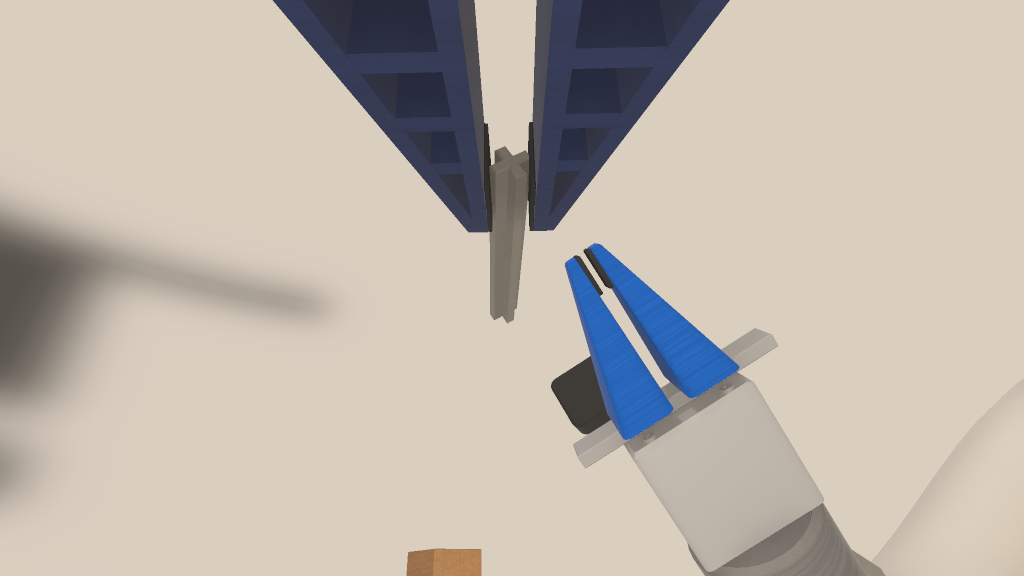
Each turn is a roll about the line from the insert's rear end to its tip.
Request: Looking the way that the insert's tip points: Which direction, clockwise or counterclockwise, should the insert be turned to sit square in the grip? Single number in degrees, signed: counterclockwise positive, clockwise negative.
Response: -30

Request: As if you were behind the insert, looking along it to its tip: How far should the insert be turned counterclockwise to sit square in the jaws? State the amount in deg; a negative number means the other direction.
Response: -30

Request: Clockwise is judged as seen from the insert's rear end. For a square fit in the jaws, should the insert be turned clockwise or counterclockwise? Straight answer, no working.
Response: clockwise

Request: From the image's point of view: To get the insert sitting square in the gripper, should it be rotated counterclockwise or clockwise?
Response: clockwise

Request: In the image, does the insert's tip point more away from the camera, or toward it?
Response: away
